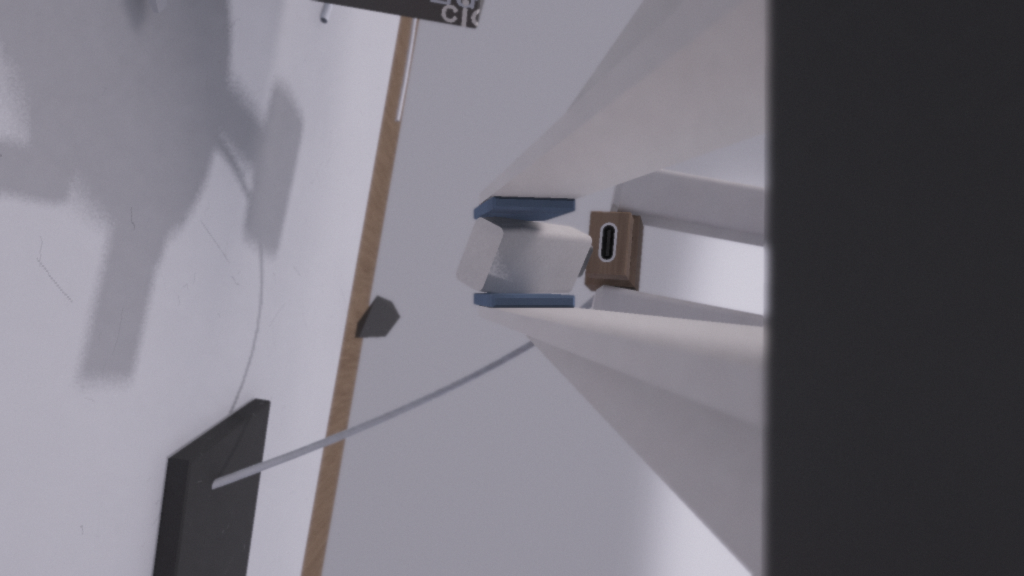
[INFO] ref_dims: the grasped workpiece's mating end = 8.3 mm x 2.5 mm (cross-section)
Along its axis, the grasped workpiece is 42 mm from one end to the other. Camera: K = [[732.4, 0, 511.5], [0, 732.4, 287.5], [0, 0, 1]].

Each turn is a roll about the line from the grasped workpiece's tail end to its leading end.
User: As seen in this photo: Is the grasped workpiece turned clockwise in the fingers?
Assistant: Yes
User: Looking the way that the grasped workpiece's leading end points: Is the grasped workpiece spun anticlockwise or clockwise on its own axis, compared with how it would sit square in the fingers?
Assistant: Clockwise
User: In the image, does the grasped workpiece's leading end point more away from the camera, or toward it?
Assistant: Away
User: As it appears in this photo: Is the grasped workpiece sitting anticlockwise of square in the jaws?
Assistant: No
